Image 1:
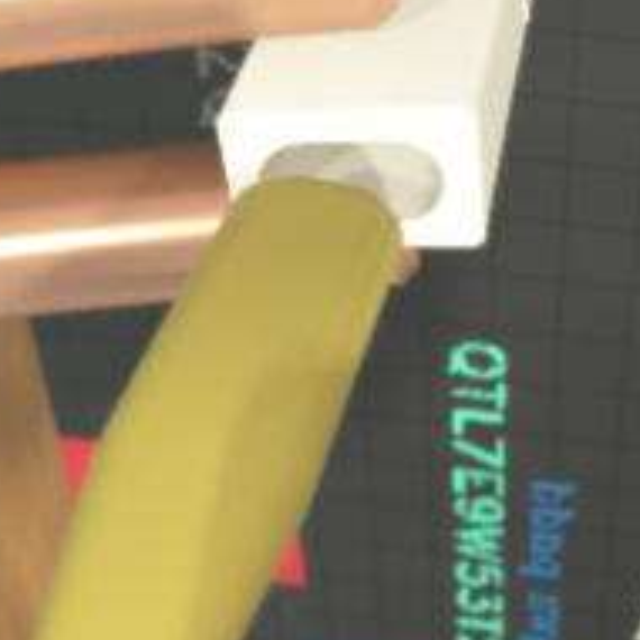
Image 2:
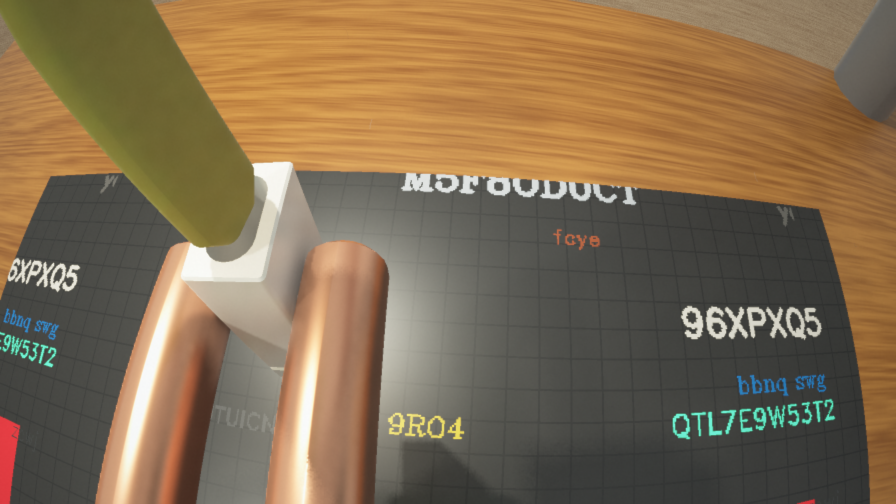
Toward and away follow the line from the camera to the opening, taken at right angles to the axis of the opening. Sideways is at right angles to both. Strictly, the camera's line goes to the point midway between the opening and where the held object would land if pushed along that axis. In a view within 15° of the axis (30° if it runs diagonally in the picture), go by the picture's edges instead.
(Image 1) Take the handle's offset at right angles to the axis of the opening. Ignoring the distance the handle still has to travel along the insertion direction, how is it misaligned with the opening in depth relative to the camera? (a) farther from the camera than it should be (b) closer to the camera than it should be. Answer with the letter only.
a
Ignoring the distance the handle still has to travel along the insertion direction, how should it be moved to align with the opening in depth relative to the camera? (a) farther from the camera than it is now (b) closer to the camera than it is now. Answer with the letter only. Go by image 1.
b
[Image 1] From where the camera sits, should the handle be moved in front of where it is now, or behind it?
in front
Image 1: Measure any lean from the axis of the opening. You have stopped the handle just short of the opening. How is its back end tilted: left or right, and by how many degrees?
Left, 4°
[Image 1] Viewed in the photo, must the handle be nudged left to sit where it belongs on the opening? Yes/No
No
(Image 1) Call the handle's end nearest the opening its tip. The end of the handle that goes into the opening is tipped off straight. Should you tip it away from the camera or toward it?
toward
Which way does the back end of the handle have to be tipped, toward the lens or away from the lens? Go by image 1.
Away from the lens
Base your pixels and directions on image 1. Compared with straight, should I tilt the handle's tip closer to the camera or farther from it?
Closer to the camera.
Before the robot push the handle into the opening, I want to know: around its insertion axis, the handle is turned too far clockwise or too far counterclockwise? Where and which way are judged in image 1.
Too far clockwise
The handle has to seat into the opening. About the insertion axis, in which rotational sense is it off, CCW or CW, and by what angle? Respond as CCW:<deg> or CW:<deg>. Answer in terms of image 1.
CW:13
